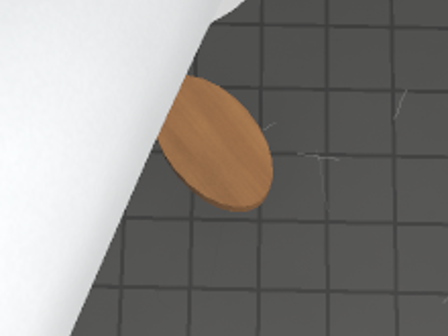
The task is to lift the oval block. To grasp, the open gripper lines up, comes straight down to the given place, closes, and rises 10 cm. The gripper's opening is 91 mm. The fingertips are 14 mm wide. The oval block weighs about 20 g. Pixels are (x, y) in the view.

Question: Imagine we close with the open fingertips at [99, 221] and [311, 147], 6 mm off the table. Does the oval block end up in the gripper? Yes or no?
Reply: Yes
